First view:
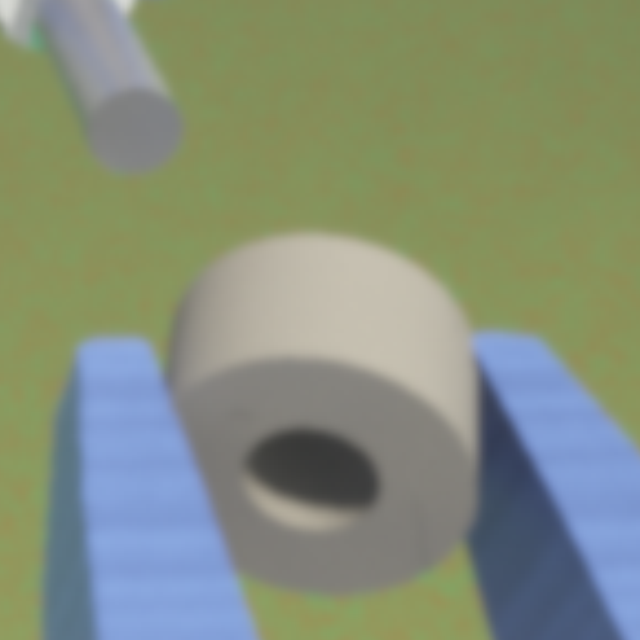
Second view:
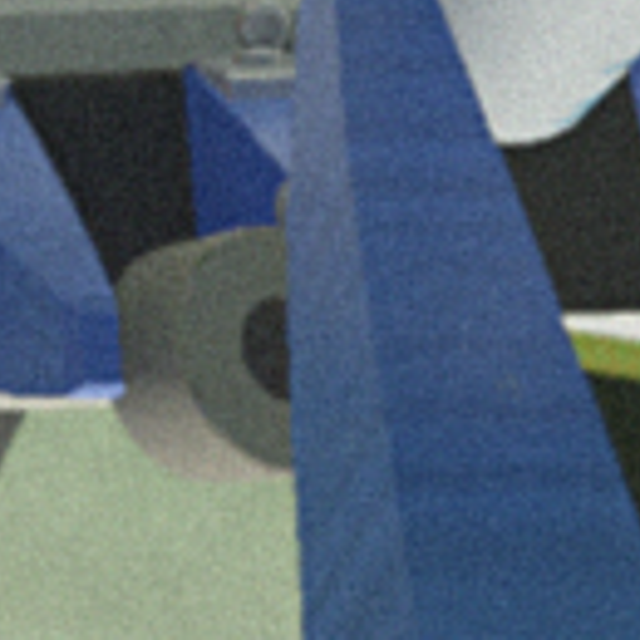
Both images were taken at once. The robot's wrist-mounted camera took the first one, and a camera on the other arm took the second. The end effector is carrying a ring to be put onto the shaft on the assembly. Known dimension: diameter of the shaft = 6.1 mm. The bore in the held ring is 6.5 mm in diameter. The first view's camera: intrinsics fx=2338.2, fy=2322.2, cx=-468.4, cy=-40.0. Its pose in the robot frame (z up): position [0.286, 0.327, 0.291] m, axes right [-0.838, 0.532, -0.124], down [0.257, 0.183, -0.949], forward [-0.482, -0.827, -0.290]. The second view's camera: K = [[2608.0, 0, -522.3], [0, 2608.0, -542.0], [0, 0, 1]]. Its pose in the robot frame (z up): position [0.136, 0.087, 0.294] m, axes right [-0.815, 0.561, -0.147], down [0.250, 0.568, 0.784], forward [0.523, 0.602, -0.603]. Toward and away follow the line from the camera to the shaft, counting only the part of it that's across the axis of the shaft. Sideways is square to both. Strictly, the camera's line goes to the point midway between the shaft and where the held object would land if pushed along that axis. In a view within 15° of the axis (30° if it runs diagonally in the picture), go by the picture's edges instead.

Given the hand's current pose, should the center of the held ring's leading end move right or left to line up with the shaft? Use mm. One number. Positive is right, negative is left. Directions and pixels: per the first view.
-3.5
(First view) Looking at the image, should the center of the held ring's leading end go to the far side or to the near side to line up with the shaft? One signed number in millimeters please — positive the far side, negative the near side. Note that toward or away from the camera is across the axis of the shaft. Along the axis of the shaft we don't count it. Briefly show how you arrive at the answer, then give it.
The first view: leading end at x=320, y=349, shaft at x=134, y=131
The second view: leading end at x=285, y=349, shaft at x=331, y=218
Let g be the gap along the axis, d the offset away from the first view's camera, and s the offset to the right in the first view
s ≈ 3.5 mm
In the first view it looks 14.6 mm out along the axis: 0.45 g + 0.89 d - 0.02 s = 14.6
In the second view it looks 8.4 mm out along the axis: 0.43 g - 0.88 d - 0.2 s = 8.4
Solving: g = 27.0 mm, d = 2.8 mm
Answer: -2.8
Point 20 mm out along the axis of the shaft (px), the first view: x=207, y=276
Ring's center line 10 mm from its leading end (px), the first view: x=311, y=473
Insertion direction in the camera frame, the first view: [0.04, -0.34, 0.94]
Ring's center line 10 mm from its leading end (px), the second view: x=204, y=362
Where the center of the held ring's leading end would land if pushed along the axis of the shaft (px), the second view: x=407, y=208
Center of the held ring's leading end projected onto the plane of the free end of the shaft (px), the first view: x=202, y=141
